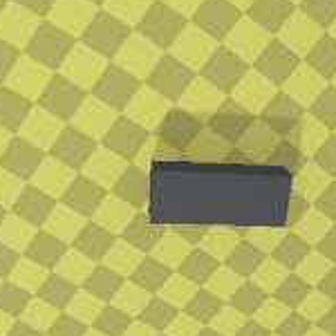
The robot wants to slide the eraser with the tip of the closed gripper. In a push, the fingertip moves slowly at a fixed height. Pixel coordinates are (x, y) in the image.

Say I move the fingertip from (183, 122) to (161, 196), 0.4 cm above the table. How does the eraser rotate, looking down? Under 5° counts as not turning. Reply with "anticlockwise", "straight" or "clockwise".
anticlockwise

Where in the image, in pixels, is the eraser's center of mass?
(219, 193)
